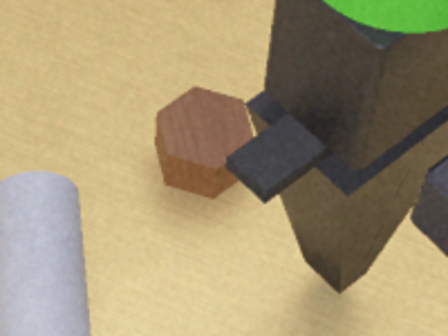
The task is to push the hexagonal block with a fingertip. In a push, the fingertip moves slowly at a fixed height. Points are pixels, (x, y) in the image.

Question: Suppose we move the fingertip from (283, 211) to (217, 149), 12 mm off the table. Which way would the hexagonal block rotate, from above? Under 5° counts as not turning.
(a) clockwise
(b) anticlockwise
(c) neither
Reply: c
